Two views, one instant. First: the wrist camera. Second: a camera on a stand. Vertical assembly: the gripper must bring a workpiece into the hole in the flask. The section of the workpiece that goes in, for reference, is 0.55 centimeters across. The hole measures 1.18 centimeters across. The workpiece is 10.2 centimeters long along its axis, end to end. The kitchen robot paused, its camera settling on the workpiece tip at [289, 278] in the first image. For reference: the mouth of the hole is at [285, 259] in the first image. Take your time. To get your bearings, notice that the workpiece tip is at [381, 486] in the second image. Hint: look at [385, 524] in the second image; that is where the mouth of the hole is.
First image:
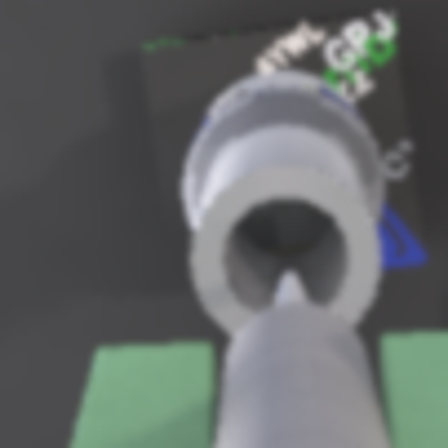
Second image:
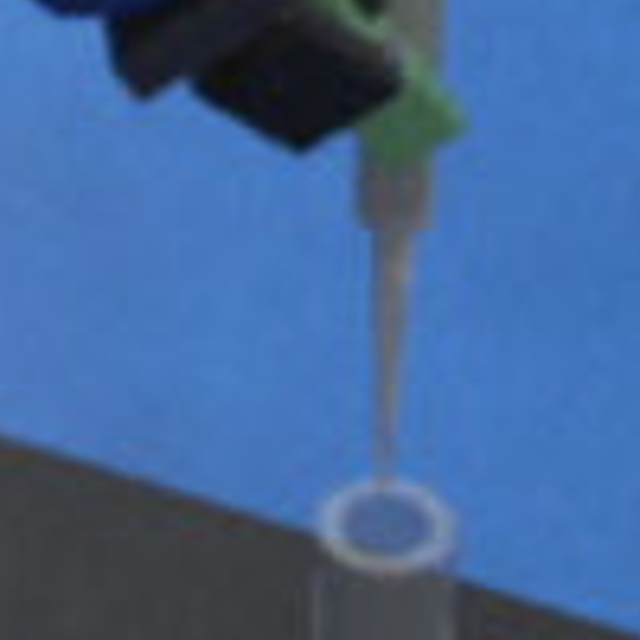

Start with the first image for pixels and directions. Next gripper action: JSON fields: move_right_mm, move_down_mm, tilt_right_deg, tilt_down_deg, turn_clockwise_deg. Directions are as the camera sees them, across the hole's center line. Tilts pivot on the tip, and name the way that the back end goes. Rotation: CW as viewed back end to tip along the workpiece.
{"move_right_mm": -0.3, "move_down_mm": -0.7, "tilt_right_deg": 0, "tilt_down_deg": 1, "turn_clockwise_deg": 0}
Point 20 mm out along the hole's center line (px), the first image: [286, 294]
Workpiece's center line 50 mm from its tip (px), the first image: [297, 392]
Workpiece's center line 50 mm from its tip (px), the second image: [394, 167]
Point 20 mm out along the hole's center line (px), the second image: [388, 403]
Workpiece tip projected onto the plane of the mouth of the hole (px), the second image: [380, 526]
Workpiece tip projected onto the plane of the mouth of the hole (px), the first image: [289, 266]

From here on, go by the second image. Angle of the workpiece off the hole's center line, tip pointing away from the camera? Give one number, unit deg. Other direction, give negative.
0
